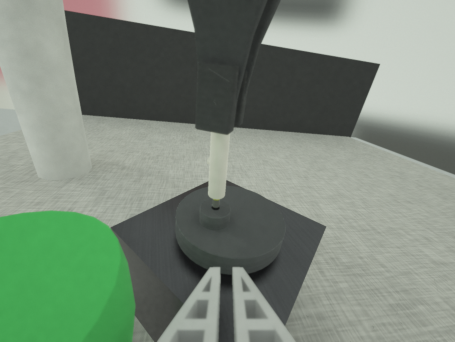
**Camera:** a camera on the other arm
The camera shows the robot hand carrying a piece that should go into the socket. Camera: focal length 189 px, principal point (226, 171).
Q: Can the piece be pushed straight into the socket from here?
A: Not yet. Tilt the piece's rear end 6.2° to the far side, pivoting on its tip. Then push it straight in.
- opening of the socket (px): (215, 207)
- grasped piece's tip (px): (215, 205)
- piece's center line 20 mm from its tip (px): (217, 178)
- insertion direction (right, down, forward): [-0.11, 0.90, 0.43]
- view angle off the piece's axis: 48.0°
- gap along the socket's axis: 2 mm
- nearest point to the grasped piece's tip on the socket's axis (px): (215, 205)
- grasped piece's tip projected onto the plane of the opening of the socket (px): (215, 207)
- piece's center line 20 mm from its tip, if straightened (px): (219, 176)
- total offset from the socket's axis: 0 mm
